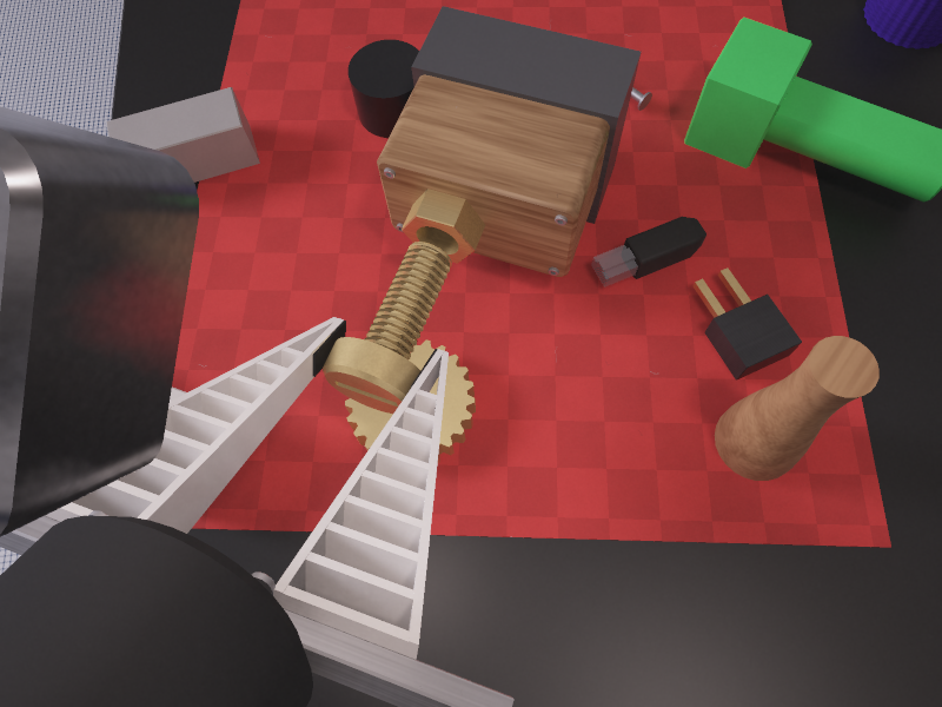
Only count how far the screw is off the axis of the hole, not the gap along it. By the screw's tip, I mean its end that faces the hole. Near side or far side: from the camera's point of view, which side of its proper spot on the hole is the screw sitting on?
Near side
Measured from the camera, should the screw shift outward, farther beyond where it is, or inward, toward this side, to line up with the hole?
Outward
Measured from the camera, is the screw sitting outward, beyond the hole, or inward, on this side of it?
Inward
